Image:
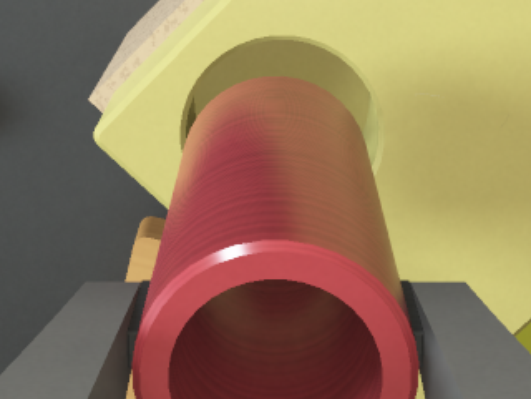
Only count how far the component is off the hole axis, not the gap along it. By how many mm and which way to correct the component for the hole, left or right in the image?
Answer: 1.2 mm right
